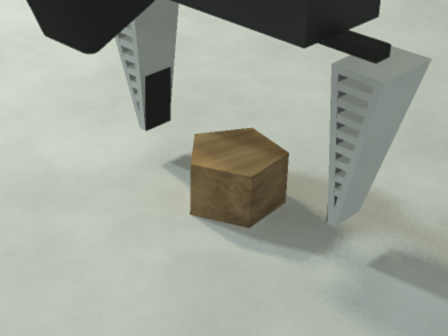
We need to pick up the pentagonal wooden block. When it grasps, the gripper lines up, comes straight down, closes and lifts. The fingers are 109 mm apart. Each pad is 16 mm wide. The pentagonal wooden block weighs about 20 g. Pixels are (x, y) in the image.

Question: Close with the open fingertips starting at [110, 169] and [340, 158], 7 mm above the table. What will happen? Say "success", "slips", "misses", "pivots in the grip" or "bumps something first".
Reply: success
